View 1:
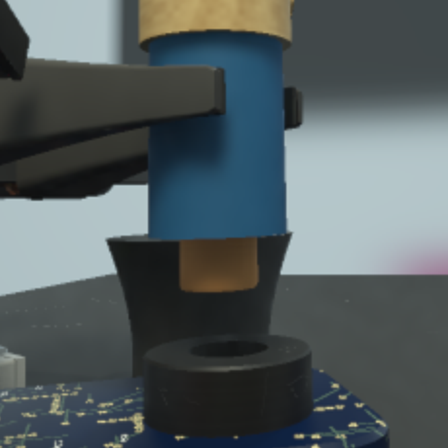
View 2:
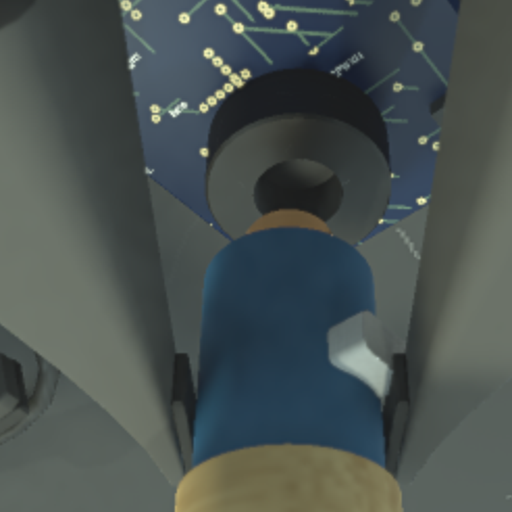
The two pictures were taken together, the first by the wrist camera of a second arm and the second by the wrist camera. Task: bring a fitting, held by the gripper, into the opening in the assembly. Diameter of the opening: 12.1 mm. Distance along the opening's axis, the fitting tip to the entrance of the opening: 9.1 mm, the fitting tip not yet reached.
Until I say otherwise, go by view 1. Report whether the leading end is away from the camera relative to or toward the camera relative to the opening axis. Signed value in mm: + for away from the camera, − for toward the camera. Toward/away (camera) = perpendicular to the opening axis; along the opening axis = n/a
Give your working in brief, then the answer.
View 1: leading end at (219, 287), opening at (228, 348)
View 2: leading end at (289, 242), opening at (298, 195)
Let g be the gap along the axis, d the offset away from view 1's camera, and s the offset to the right in view 1
s ≈ -1.3 mm
In view 1 it looks 8.8 mm out along the axis: 0.98 g + 0.19 d = 8.8
In view 2 it looks -1.2 mm across the axis (right is positive): 0.85 d + 0.52 s = -1.2
Solving: g = 9.1 mm, d = -0.6 mm
Answer: -0.6
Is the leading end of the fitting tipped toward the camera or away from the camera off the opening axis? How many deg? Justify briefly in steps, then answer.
If it were straight, the fitting would be seen about 84° from end-on
It's seen about 84° from end-on
Its back end leans 84 - 84 = 0°
Answer: 0°
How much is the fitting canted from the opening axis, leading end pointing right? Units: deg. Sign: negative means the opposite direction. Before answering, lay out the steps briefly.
Leading end at (219, 287)
30 mm back along its center line: (216, 91)
If it were straight, that would be at (216, 91)
The difference has a component of 0.0 px right
At about 6.36 px/mm, that's 0.0 / 6.36 = 0.0 mm
Its back end leans asin(0.0 / 30) = 0° that way
Answer: 0
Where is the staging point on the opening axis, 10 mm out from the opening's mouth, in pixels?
(227, 280)
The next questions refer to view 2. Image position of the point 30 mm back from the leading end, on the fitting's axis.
(288, 443)
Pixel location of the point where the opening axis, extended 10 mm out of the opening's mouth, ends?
(298, 251)
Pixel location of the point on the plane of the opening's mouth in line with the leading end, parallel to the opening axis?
(289, 191)
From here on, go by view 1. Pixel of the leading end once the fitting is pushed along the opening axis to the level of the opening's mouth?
(219, 350)
